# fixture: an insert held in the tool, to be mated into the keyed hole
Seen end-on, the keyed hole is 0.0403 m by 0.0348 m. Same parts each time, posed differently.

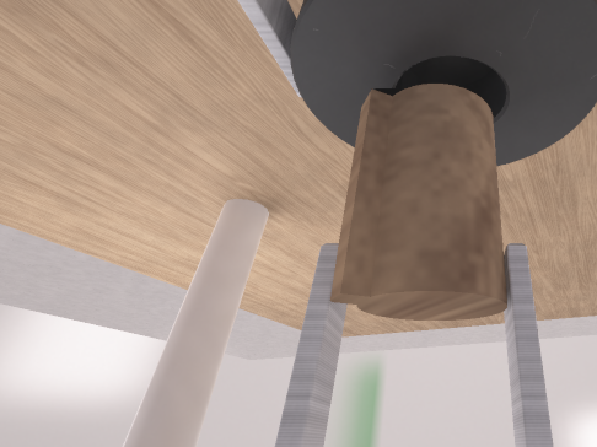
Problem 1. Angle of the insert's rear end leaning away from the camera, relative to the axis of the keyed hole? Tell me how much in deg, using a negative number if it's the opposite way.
0
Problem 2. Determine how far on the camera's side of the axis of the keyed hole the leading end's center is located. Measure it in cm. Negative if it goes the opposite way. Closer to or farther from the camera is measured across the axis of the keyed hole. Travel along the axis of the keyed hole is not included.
-0.2
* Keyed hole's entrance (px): (450, 101)
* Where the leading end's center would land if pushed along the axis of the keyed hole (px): (437, 105)

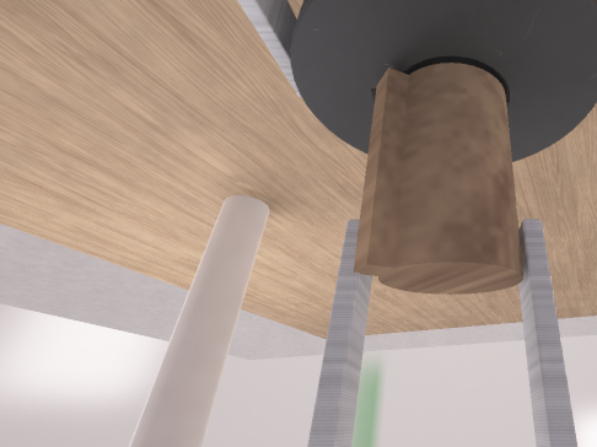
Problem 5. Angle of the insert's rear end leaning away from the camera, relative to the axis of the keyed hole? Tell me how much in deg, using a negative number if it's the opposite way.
2
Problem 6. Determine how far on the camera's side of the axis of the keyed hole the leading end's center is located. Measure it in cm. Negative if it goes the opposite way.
0.0
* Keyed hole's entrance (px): (450, 101)
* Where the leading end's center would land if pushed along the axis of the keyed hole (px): (450, 100)

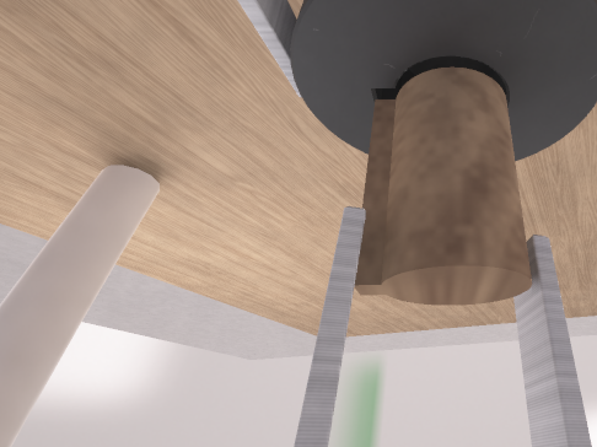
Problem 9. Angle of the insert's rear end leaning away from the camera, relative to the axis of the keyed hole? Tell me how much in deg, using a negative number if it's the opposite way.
-1
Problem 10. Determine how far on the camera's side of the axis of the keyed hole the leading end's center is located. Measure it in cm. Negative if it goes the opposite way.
0.0
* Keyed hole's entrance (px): (450, 101)
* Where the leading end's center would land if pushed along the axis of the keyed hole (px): (451, 101)

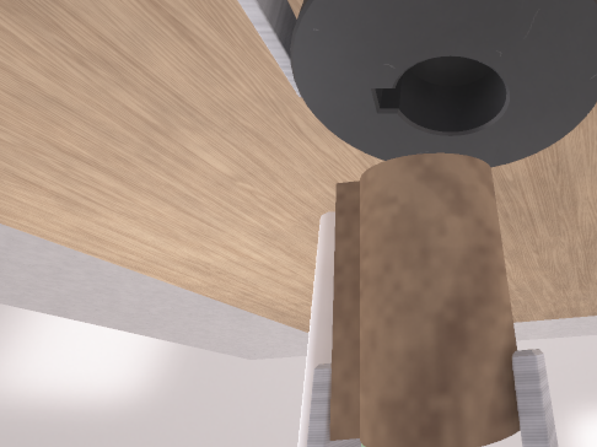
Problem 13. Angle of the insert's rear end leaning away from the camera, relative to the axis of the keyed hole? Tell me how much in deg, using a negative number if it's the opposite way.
10
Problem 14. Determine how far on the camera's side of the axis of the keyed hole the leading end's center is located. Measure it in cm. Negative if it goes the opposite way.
0.3
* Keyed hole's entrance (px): (450, 101)
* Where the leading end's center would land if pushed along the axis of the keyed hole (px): (430, 93)

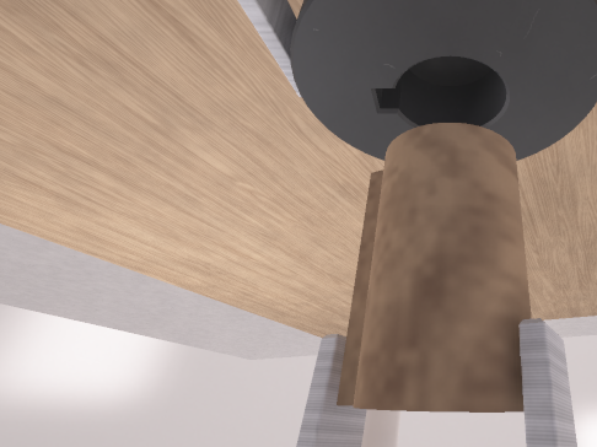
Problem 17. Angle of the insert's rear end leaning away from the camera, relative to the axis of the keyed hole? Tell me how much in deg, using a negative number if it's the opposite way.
0
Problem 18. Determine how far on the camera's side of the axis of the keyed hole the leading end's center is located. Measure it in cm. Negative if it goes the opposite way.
0.5
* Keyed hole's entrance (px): (450, 101)
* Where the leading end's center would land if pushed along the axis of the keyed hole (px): (450, 89)

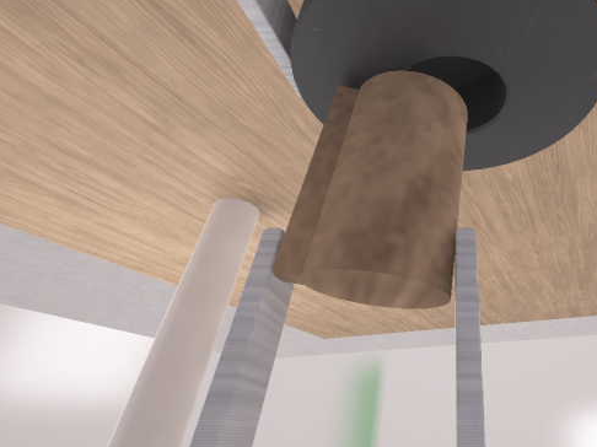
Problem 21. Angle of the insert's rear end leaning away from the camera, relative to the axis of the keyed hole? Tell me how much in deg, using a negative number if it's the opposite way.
0
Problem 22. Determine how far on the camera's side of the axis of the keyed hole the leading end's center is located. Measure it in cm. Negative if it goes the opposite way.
-0.1
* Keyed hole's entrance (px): (450, 101)
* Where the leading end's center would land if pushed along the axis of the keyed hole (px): (413, 102)

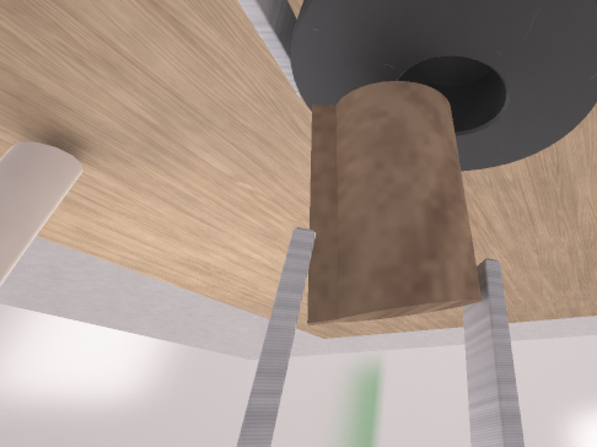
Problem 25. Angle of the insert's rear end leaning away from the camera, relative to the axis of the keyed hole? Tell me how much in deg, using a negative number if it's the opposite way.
7
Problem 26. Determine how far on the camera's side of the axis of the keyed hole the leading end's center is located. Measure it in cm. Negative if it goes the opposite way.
0.1
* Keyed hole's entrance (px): (450, 101)
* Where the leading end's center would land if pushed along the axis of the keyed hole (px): (395, 96)

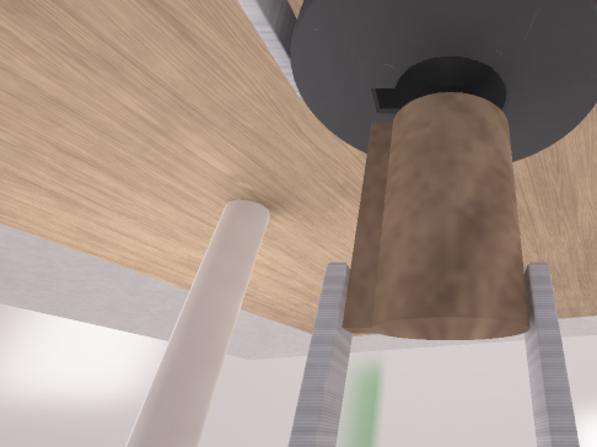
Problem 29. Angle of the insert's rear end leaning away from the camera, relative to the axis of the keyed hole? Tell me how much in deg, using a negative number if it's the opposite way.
0
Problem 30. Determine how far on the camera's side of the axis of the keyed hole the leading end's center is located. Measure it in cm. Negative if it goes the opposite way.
0.0
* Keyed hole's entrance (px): (450, 101)
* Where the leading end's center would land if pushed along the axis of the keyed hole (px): (450, 101)
